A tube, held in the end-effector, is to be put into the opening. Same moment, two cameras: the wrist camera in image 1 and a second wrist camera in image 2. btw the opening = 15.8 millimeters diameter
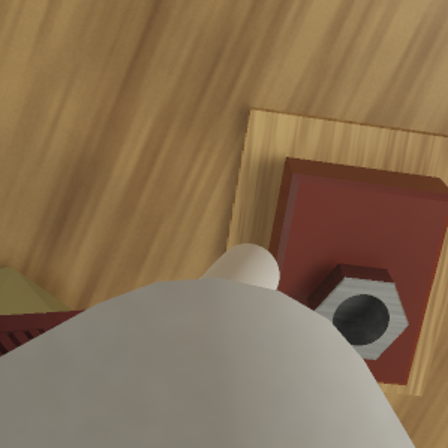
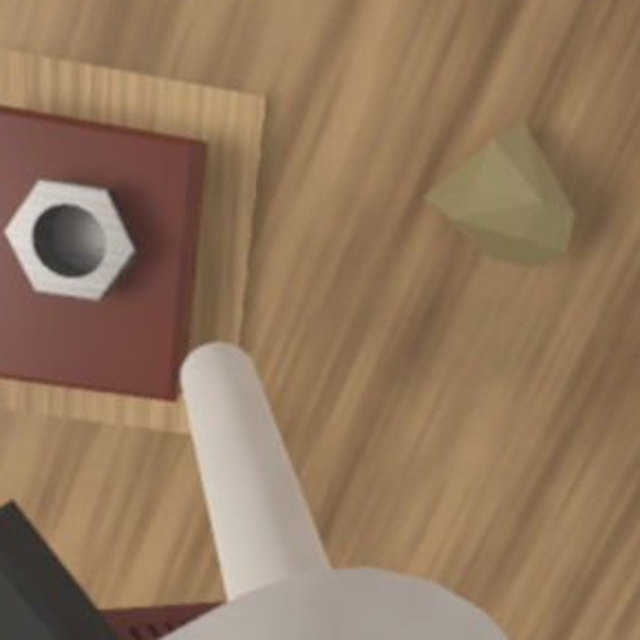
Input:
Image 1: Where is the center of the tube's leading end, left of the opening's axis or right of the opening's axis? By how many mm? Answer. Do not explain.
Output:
23.5 mm left
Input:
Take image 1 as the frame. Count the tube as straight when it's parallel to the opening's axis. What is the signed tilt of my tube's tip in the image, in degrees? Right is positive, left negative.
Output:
7.9°
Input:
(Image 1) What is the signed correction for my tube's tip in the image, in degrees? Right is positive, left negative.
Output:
-7.9°
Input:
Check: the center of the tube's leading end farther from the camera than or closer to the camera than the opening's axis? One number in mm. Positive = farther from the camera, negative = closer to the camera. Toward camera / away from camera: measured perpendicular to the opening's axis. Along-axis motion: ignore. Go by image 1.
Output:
-34.4
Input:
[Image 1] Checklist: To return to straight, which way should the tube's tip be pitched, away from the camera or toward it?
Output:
The tip should be pitched 17.0° toward the camera.
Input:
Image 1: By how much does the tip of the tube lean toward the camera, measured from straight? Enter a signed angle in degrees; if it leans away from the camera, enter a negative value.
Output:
-17.0°
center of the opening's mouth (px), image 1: (361, 320)
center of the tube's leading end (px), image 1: (247, 274)
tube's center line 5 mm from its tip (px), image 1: (244, 279)
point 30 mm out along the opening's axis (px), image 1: (387, 379)
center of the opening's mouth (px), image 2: (69, 241)
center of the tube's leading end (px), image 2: (218, 376)
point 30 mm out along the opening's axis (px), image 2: (23, 253)
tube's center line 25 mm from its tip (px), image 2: (235, 435)
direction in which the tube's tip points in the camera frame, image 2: [-0.30, -0.52, 0.80]
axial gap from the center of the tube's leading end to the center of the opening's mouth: 22.5 mm
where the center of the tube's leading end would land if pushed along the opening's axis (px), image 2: (229, 354)
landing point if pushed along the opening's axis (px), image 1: (240, 238)
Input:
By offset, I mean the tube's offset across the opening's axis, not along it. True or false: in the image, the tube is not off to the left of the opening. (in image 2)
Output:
True
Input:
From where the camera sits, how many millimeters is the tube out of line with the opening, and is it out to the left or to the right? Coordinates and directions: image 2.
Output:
33.0 mm, to the right
